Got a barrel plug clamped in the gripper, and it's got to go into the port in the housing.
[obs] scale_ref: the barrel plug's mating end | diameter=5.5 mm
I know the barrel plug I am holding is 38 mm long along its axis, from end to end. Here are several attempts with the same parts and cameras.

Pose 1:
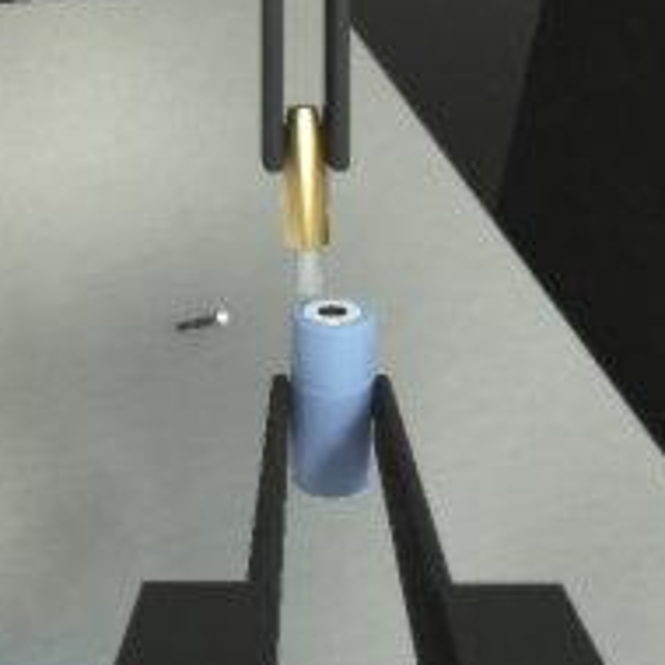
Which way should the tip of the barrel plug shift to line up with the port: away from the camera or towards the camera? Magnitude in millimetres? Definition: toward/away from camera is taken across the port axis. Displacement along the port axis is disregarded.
towards, 0.3 mm

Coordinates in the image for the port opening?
x=332, y=311

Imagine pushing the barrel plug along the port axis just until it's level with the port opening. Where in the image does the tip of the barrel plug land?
x=307, y=310

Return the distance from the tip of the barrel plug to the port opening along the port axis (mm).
3.3 mm

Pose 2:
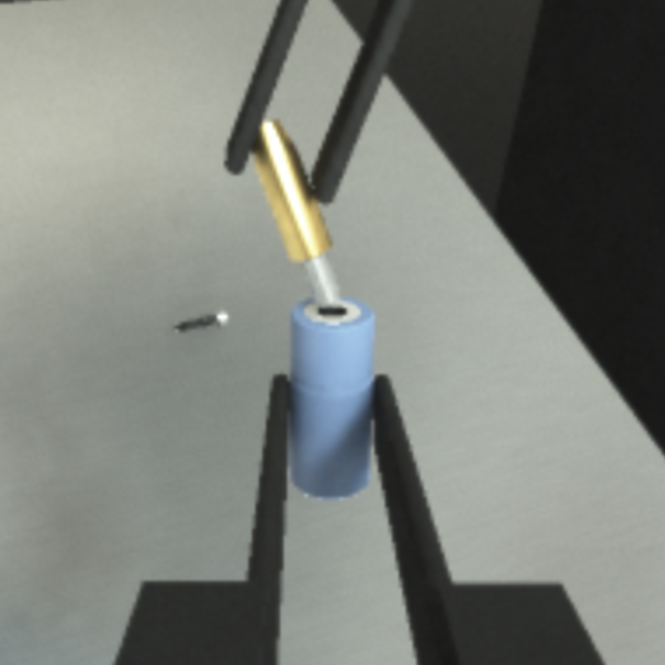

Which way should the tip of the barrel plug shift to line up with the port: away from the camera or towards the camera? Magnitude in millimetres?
away, 2.0 mm

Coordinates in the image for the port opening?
x=332, y=311

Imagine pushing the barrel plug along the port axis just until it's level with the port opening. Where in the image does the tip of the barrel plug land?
x=330, y=315

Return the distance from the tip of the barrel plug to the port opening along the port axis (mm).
2.6 mm

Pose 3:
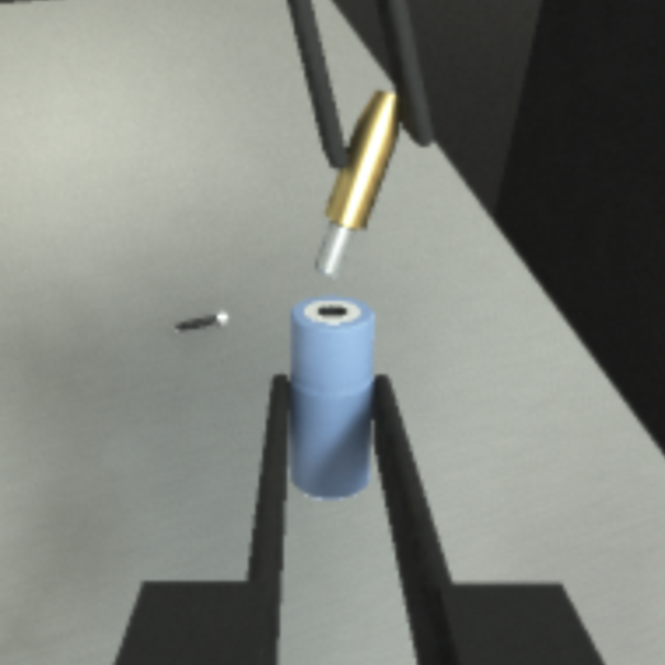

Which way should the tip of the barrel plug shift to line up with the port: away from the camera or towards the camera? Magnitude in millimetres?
away, 0.5 mm

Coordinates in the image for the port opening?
x=332, y=311

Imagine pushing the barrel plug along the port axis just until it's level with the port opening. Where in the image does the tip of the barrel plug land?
x=325, y=312

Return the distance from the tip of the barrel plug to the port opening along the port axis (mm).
8.0 mm

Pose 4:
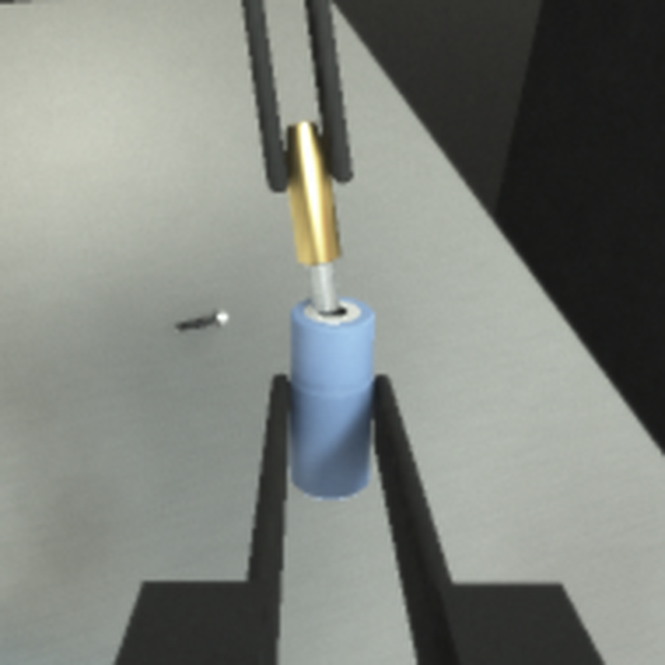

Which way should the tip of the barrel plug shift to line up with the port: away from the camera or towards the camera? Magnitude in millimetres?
away, 0.7 mm

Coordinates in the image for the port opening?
x=332, y=311

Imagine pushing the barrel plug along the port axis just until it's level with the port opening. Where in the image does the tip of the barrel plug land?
x=326, y=312

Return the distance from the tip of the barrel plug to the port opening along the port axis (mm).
0.5 mm

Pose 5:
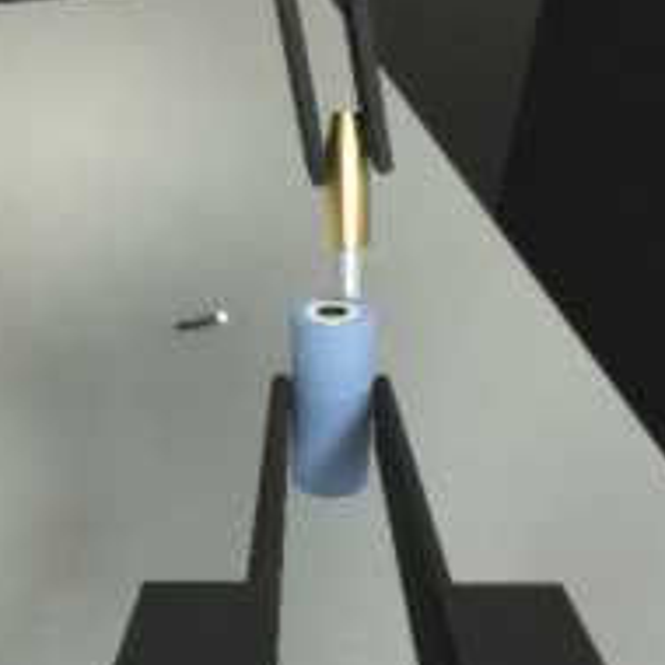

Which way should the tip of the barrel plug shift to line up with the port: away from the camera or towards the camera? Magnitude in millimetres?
towards, 4.1 mm

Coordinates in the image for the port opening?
x=332, y=311

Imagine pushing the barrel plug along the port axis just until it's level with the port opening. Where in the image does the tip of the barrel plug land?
x=348, y=303

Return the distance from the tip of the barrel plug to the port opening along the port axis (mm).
1.5 mm
